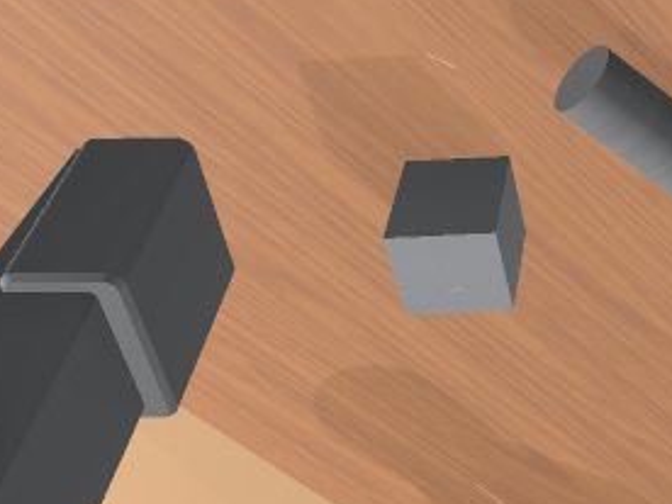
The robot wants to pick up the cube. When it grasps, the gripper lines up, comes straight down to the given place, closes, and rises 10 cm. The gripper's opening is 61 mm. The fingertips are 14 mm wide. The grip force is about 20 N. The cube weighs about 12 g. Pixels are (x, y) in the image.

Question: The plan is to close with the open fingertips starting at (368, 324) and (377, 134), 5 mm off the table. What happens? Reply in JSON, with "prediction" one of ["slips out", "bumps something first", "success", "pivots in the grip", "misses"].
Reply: {"prediction": "slips out"}
